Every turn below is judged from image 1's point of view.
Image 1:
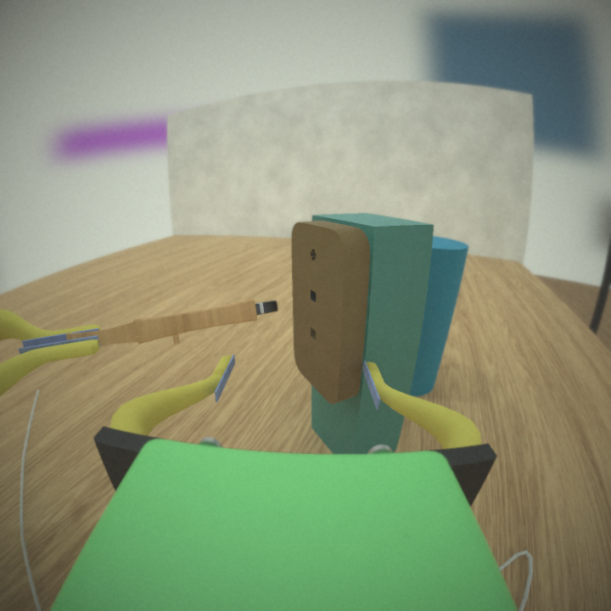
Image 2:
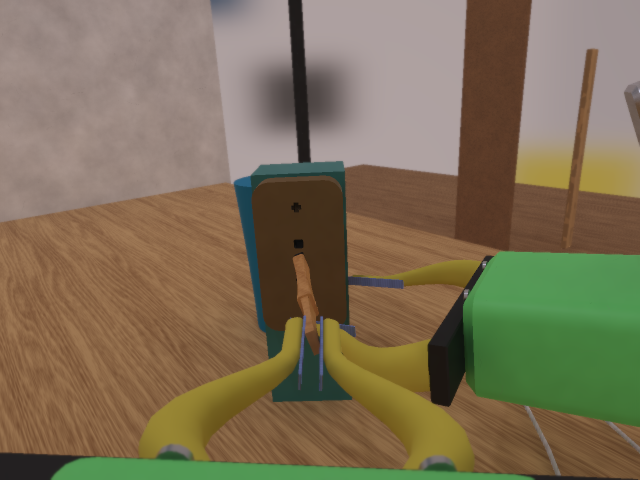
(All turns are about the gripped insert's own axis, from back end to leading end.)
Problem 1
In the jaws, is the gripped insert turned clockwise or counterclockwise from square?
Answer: counterclockwise

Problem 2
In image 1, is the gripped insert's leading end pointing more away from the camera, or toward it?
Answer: away

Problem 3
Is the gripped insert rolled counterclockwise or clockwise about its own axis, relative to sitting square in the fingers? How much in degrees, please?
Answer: 23.5° counterclockwise
